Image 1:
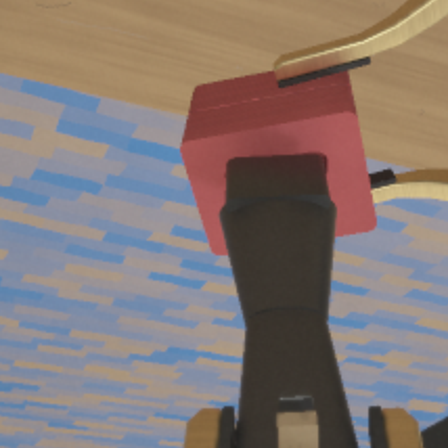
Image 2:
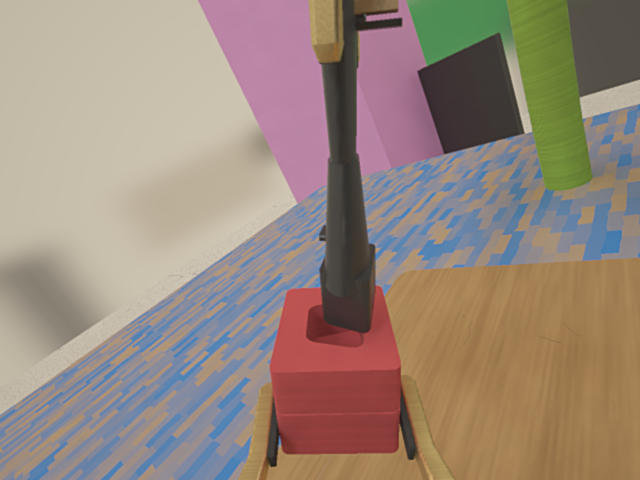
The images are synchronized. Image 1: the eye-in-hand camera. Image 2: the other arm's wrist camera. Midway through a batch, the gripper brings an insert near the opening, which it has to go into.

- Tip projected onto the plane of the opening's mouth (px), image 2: x=350, y=320
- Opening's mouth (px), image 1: x=280, y=187

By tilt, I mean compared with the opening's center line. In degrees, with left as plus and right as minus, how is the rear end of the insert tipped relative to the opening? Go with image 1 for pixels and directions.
-3°

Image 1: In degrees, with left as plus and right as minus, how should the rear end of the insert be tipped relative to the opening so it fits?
+3°
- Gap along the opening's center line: 3.2 mm
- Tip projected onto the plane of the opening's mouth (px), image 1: x=275, y=170
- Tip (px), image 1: x=275, y=180
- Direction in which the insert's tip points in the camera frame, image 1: [-0.03, -0.44, 0.90]
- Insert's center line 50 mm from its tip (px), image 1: x=293, y=408

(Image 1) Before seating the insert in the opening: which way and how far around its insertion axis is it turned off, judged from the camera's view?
clockwise 10°

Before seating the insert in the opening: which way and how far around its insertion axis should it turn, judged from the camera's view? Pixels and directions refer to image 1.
counterclockwise 10°
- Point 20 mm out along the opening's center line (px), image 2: x=329, y=244
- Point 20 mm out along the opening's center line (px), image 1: x=281, y=256

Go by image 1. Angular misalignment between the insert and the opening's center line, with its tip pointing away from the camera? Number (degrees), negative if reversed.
0
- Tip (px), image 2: x=350, y=309
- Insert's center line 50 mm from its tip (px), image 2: x=340, y=76

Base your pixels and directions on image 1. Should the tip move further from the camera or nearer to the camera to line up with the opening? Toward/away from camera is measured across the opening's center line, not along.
Further

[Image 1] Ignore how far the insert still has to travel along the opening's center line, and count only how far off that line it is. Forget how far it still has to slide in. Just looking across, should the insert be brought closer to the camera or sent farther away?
farther away
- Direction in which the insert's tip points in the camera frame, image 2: [0.07, 0.90, 0.42]
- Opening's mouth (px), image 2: x=334, y=321

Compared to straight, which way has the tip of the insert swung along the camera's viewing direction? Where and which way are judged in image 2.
Away from the camera

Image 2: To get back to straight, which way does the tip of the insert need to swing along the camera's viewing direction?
Toward the camera
